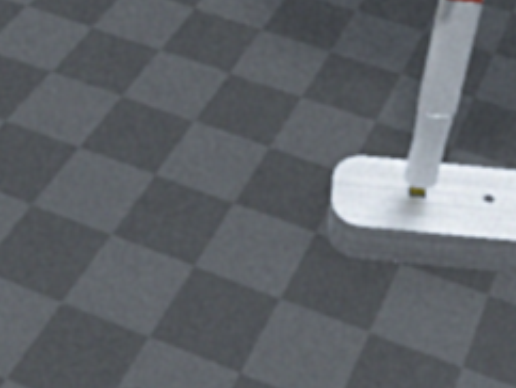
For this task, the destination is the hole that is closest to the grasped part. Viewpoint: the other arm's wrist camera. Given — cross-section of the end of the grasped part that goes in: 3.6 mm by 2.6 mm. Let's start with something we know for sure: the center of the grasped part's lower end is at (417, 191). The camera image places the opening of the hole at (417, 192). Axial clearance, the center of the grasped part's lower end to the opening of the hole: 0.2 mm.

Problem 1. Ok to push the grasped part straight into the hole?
Yes. It's lined up and straight, so slide it straight in.
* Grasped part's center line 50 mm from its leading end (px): (456, 19)
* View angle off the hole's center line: 43.7°
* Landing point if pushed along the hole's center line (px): (417, 192)
